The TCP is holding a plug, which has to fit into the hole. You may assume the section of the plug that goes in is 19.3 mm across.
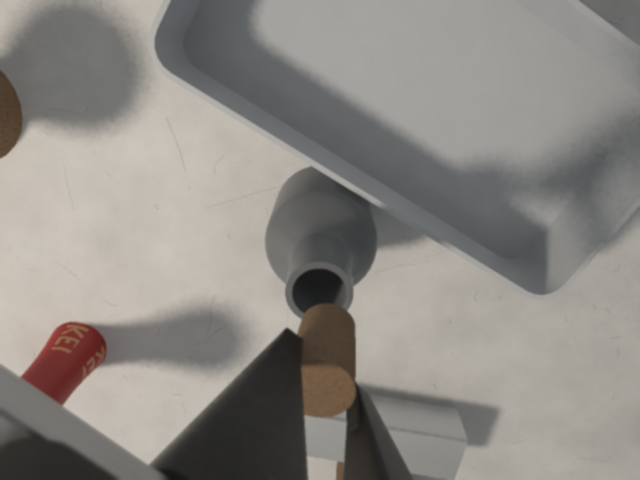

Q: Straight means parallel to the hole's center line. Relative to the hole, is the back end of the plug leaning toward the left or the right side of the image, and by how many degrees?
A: Toward the left side, 5 degrees

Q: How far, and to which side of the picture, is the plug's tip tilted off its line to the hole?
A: 5° to the right

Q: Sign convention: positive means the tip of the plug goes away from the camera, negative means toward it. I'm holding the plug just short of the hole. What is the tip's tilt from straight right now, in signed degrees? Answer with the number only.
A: -6

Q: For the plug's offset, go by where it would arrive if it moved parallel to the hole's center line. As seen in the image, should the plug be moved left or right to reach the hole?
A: Left

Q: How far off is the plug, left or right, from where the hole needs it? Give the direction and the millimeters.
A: 3.2 mm right

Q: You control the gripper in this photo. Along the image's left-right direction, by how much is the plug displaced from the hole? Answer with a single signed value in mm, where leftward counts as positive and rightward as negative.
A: -3.2 mm

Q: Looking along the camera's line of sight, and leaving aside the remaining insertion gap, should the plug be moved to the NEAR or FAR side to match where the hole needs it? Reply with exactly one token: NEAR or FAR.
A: NEAR

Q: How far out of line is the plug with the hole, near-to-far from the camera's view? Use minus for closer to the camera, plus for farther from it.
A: +2.1 mm
